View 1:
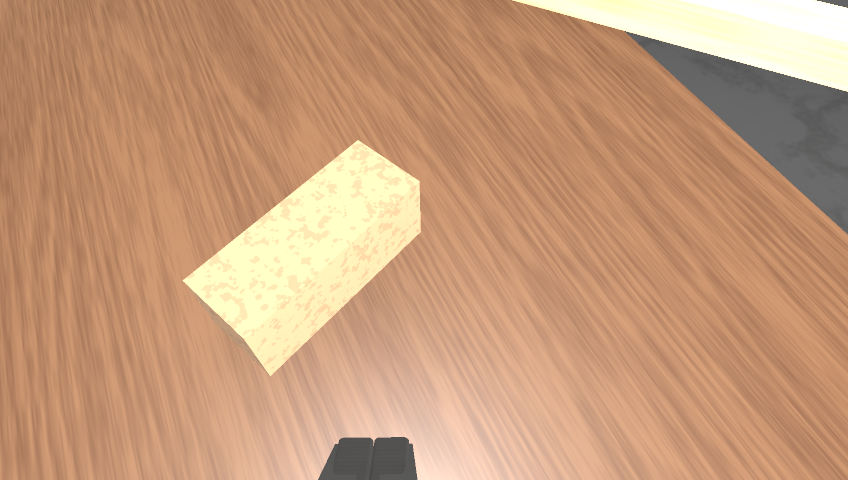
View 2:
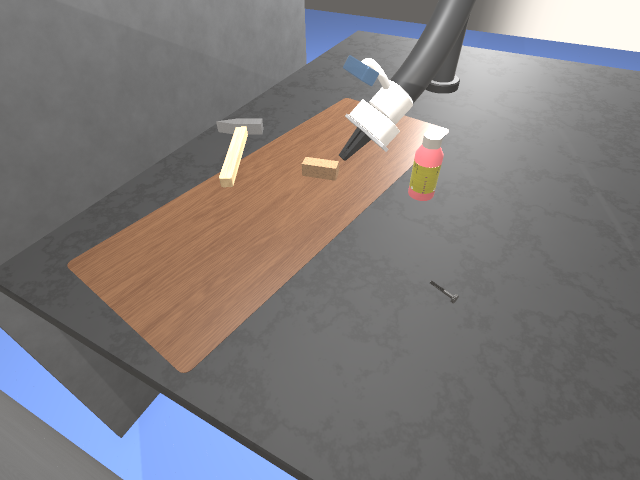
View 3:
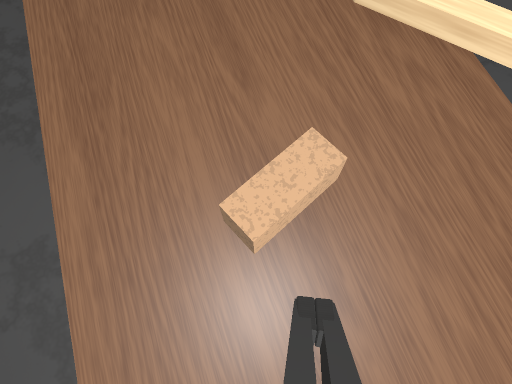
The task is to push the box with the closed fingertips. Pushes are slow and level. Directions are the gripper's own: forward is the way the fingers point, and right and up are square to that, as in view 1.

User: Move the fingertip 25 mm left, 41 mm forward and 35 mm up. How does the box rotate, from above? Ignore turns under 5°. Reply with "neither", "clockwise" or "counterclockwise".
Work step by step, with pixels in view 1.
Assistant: The push goes from (374, 453) to (295, 257).
In view 1, it goes mostly up.
The center of mass is at (316, 253). Projected to the push's height, it's at (318, 260).
The push's line passes left of the center of mass.
Pushing up, left of the center of mass, turns it clockwise.
Answer: clockwise

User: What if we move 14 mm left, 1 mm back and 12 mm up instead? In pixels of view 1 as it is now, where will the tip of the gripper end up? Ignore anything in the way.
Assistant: (310, 410)

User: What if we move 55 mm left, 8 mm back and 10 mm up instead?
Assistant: (114, 440)

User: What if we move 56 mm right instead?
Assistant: (617, 451)
